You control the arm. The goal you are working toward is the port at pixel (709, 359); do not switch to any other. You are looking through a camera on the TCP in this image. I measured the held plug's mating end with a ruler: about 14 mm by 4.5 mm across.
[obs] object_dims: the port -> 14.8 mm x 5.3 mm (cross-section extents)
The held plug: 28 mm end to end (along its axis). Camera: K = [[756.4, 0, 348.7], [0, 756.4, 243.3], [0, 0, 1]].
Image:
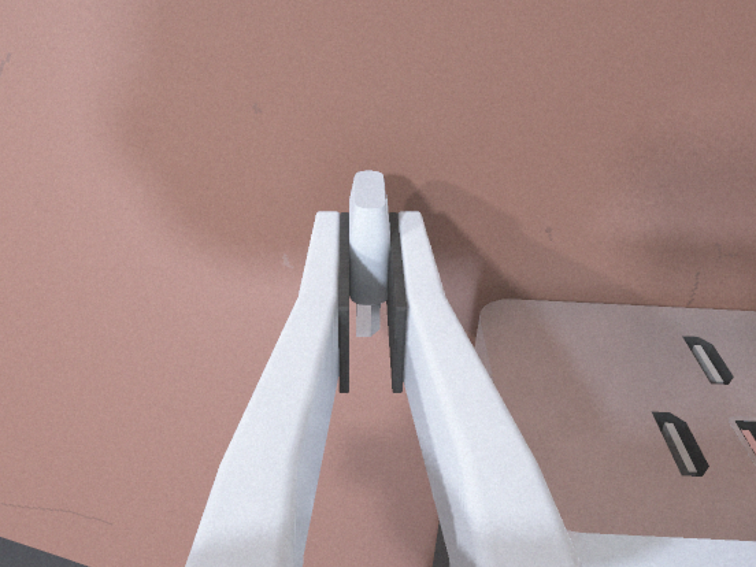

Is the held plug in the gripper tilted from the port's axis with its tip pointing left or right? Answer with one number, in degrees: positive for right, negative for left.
1

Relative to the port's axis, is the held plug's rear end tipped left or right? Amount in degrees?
left, 1 degree

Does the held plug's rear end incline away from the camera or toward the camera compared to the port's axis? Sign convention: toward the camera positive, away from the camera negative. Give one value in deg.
5

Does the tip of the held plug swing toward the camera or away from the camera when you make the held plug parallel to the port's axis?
toward

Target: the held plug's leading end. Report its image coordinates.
(367, 314)

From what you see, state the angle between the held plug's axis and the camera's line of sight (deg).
51 degrees

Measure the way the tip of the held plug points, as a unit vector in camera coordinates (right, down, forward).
[0.00, 0.83, 0.56]

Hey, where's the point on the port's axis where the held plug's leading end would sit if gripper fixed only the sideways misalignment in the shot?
(713, 346)

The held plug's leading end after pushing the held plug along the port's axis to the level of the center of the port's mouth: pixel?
(366, 326)

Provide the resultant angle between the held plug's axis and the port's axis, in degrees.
5 degrees
